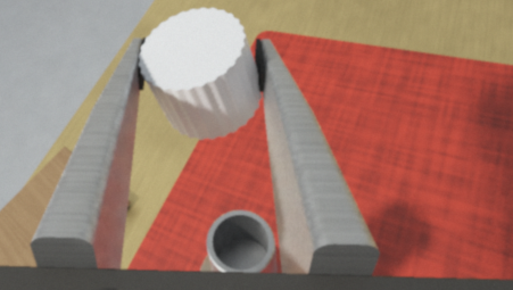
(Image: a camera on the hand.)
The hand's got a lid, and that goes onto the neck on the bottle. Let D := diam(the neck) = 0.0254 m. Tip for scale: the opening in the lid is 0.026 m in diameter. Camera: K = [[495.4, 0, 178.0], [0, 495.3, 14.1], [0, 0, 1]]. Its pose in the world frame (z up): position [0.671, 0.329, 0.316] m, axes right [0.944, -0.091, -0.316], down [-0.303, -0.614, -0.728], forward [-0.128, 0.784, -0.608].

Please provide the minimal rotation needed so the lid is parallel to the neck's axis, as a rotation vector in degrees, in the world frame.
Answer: [-2, 10, 0]
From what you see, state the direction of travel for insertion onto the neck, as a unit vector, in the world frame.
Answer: [-0.17, -0.01, -0.99]
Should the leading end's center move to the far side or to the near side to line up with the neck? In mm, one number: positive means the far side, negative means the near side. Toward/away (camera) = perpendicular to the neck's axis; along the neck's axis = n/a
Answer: -10.3
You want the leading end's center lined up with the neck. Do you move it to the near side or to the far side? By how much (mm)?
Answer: near side, 10.3 mm
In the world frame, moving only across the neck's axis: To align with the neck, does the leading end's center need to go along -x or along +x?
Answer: +x
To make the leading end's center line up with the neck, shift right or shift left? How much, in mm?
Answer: right, 1.4 mm
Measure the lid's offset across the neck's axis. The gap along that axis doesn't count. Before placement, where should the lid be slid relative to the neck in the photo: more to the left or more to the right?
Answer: It should be slid more to the right.
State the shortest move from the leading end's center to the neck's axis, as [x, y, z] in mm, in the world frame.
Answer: [1.1, -10.3, -0.1]
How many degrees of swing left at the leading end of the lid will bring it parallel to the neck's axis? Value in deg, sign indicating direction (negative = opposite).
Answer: 10
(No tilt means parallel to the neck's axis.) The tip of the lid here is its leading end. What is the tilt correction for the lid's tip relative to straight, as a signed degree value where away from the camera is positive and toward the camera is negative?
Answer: -2°
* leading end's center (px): [212, 96]
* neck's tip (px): [240, 241]
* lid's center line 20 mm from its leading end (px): [193, 52]
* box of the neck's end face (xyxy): [207, 210, 273, 275]
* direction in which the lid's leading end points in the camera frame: [0.31, 0.72, 0.62]
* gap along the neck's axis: 69.0 mm
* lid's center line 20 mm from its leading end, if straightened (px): [204, 47]
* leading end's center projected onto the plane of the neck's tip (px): [232, 215]
